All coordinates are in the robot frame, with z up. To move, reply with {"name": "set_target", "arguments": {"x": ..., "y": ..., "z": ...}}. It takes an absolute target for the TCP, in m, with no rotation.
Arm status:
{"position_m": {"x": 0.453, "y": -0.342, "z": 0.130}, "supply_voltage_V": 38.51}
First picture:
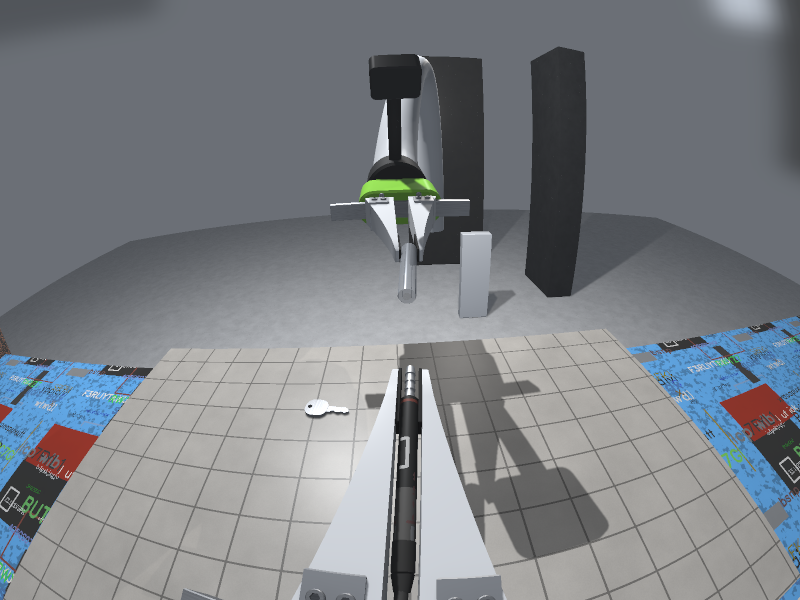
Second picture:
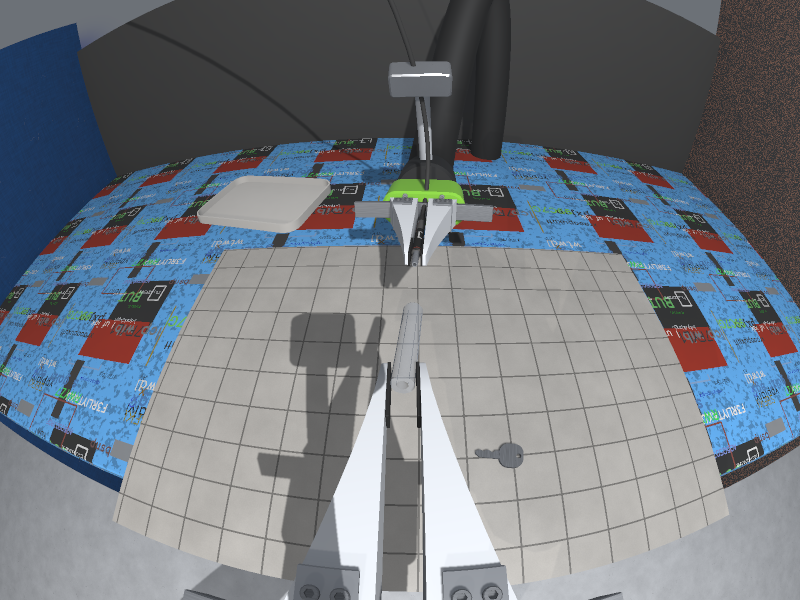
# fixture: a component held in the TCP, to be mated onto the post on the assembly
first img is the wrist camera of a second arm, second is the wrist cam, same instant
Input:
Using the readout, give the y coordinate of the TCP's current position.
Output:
-0.342

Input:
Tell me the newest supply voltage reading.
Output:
38.51 V
